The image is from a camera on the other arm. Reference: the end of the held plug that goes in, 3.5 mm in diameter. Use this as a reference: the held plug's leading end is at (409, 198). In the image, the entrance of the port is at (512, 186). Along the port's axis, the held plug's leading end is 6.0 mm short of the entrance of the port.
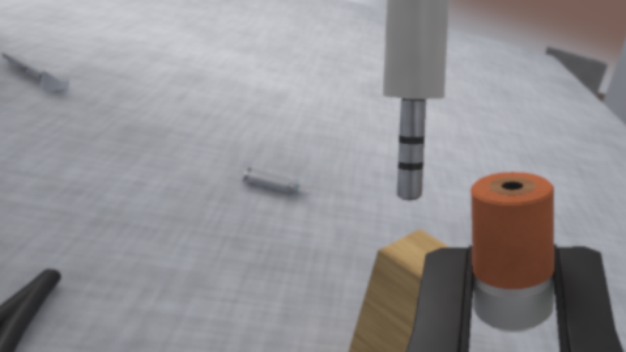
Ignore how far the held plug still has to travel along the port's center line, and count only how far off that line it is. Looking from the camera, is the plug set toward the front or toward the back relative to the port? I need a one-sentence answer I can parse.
It is set toward the front.
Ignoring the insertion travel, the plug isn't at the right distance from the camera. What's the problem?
It's too close to the camera.
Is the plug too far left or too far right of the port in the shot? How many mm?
Left, 15.6 mm
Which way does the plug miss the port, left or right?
left
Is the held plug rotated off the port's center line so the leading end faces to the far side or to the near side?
Near side
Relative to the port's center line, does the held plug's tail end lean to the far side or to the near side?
Far side
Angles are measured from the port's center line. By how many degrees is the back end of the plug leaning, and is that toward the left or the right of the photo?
4°, toward the right.
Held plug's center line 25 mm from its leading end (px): (417, 15)
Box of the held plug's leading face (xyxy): [400, 196, 418, 200]
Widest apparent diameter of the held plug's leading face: 18 px
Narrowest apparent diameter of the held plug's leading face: 5 px
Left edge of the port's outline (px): (501, 186)
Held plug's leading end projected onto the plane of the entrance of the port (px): (411, 239)
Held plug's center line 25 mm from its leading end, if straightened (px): (400, 15)
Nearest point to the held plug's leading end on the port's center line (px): (511, 152)
